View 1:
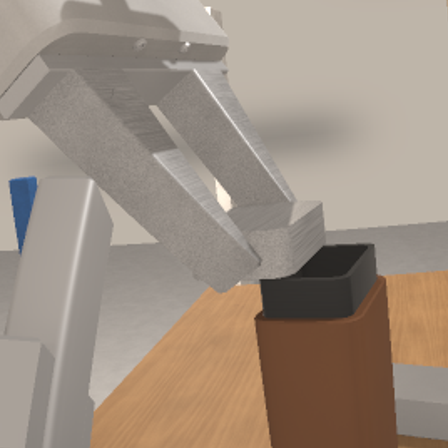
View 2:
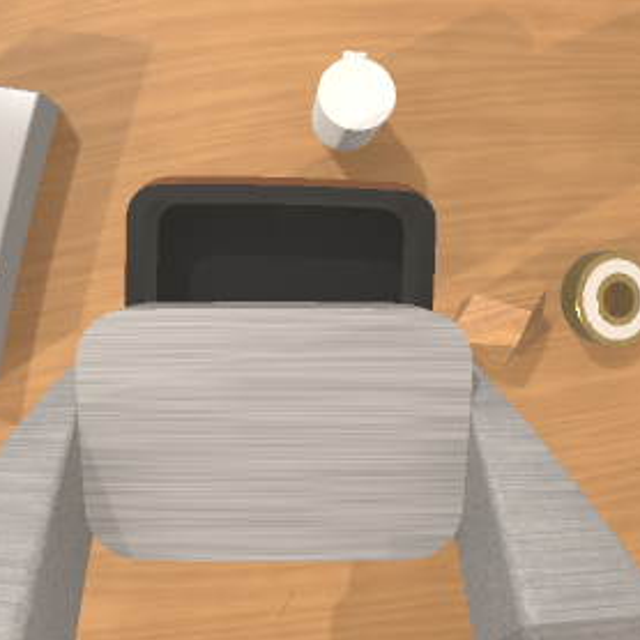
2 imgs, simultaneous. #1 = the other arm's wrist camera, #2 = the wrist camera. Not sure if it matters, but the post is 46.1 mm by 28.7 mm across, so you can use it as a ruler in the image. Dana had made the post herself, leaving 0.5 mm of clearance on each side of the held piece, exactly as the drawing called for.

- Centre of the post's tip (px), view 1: (320, 260)
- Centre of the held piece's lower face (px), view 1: (263, 259)
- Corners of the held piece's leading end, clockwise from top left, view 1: (186, 281), (243, 243), (330, 239), (290, 278)
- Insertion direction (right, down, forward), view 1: [0.10, 0.99, 0.09]
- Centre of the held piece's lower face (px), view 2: (273, 415)
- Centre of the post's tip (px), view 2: (280, 281)
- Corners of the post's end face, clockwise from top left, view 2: (127, 185), (437, 193), (428, 382), (126, 375)
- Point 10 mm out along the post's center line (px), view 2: (281, 283)
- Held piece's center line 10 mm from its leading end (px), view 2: (273, 431)
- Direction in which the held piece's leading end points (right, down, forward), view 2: [-0.02, -0.23, 0.97]
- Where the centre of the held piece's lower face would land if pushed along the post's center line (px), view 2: (273, 414)
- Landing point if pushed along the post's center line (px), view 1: (264, 261)
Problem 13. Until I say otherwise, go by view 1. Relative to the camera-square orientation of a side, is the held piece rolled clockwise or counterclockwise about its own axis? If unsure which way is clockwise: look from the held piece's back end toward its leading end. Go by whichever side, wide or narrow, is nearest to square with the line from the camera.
Clockwise
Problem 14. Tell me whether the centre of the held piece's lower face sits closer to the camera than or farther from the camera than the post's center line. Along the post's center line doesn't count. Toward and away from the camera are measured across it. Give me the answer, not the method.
Farther
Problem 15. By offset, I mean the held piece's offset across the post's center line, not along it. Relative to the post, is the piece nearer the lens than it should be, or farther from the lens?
Farther
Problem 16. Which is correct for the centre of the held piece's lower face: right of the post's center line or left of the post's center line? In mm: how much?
18.7 mm left
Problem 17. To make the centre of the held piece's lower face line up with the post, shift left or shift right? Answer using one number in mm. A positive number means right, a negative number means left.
+18.7
